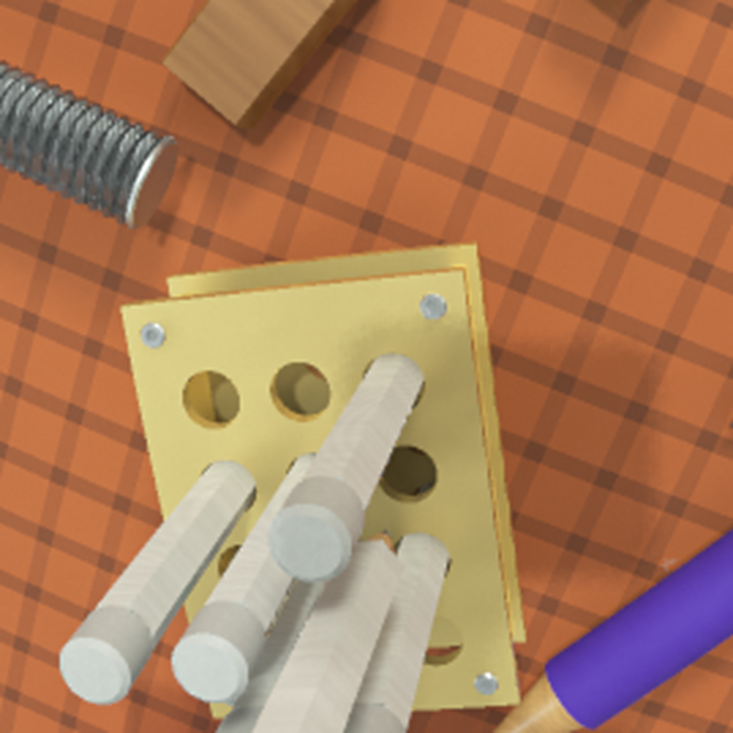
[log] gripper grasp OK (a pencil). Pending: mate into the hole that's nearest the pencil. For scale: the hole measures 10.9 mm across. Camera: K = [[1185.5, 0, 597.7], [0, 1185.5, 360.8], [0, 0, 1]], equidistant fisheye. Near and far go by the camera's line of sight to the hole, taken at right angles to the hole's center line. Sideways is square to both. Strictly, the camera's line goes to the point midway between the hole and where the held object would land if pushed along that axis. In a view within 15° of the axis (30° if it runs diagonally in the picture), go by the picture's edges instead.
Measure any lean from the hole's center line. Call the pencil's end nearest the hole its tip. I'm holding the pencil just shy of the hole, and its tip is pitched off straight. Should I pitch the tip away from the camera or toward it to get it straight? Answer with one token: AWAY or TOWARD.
TOWARD

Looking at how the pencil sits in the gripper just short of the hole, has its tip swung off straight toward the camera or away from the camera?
Its tip has swung 2° away from the camera.
